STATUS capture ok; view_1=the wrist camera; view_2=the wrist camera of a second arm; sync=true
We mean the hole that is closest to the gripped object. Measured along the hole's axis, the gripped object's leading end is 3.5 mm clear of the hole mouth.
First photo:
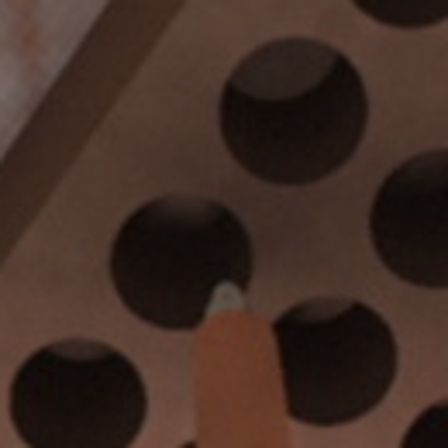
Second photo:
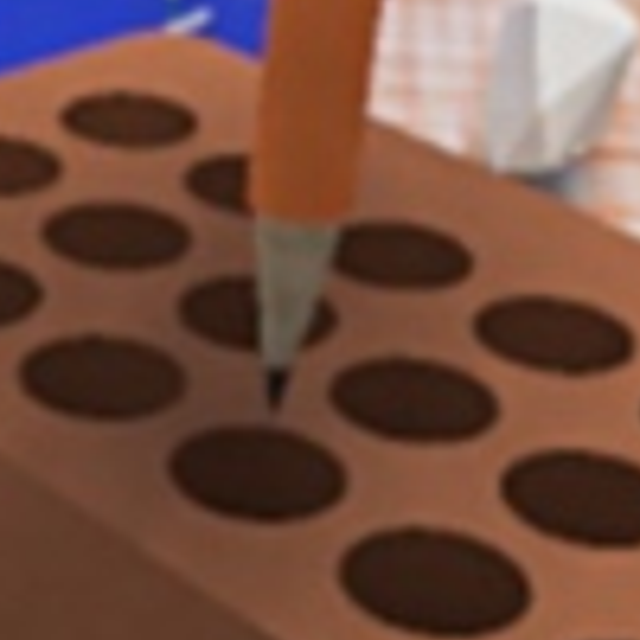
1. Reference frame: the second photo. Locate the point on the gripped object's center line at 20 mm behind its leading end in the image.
(302, 189)

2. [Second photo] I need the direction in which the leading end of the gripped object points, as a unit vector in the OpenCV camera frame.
[-0.03, 0.78, 0.63]

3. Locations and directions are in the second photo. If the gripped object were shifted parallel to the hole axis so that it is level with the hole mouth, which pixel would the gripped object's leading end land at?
(268, 445)

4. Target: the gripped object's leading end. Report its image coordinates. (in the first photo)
(225, 277)

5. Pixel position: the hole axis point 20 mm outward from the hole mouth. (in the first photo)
(186, 338)

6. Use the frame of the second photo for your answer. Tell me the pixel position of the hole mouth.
(257, 472)

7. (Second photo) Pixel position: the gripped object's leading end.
(273, 409)

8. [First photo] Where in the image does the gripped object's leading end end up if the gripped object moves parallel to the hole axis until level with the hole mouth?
(223, 264)

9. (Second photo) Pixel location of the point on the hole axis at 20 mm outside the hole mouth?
(286, 254)

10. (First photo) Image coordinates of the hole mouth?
(181, 263)

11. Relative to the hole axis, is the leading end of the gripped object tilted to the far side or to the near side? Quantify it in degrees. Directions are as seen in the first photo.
0 deg

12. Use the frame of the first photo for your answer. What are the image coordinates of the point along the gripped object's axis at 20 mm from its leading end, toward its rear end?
(233, 354)

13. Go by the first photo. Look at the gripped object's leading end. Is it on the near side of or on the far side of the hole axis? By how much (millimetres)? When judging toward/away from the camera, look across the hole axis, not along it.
0.6 mm to the far side

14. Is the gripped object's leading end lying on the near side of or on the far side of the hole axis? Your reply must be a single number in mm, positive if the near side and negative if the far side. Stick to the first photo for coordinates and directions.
-0.6
